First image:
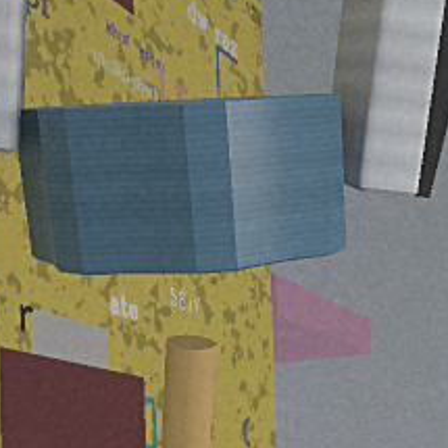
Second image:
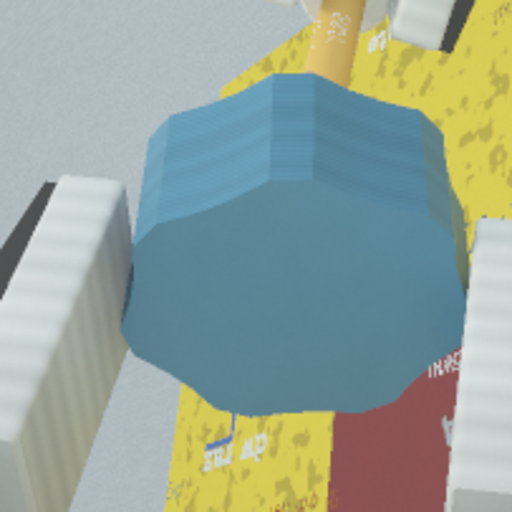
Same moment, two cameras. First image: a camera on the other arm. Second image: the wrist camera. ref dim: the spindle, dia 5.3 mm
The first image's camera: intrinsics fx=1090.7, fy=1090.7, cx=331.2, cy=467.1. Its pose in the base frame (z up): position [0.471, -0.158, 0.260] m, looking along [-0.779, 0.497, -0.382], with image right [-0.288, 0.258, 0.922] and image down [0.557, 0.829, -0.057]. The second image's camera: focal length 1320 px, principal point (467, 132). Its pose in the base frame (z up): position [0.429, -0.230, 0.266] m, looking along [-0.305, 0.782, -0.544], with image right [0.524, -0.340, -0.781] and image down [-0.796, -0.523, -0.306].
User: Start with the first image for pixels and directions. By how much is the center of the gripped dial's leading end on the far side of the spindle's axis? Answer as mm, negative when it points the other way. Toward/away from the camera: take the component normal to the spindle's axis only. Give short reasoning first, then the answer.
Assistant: The first image: leading end at (194, 249), spindle at (191, 342)
The second image: leading end at (301, 200), spindle at (314, 129)
Let g be the gap along the axis, d the offset away from the first image's camera, and s the offset to the right in the first image
s ≈ -0.2 mm
In the first image it looks 9.7 mm out along the axis: 0.96 g + 0.29 d = 9.7
In the second image it looks 7.2 mm out along the axis: 0.6 g + 0.8 d + 0.06 s = 7.2
Solving: g = 9.5 mm, d = 1.9 mm
Answer: 1.9
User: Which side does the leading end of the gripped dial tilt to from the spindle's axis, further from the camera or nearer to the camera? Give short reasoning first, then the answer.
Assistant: Leading end at (194, 249)
10 mm back along its center line: (186, 149)
If it were straight, that would be at (200, 150)
The difference has a component of 0.9 px further from the camera
At about 1.27 px/mm, that's 0.9 / 1.27 = 0.7 mm
Its back end leans asin(0.7 / 10) = 4° that way, so its leading end points nearer to the camera
Answer: nearer
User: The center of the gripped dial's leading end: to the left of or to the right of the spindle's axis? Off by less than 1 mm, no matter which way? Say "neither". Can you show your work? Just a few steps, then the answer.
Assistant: Leading end at (194, 249), spindle at (191, 342)
Gap along the axis ≈ 9.5 mm
Pushed straight on, it lands at (189, 337)
Its miss has a component of 1.9 px to the left
Scale that way ≈ 9.43 px/mm
Offset = 1.9 / 9.43 = 0.2 mm
Answer: neither
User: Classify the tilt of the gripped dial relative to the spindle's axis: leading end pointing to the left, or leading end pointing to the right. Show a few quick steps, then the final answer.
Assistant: Leading end at (194, 249)
10 mm back along its center line: (186, 149)
If it were straight, that would be at (200, 150)
The difference has a component of 13.9 px to the left
At about 10.0 px/mm, that's 13.9 / 10.0 = 1.4 mm
Its back end leans asin(1.4 / 10) = 8° that way, so its leading end points to the right
Answer: right
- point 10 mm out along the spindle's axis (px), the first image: (196, 248)
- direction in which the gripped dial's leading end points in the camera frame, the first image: [0.04, 0.94, 0.34]
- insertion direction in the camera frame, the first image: [-0.10, 0.92, 0.38]
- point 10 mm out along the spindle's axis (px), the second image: (300, 188)
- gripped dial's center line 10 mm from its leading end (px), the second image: (299, 273)
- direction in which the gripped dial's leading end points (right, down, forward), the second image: [-0.08, -0.66, 0.75]
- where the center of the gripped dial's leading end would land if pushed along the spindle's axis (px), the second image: (314, 143)
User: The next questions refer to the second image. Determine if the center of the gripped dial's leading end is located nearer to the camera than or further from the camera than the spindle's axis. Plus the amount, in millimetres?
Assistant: 1.8 mm further
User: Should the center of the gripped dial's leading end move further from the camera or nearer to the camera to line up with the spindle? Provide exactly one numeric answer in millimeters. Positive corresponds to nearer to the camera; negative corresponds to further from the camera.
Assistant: 1.8
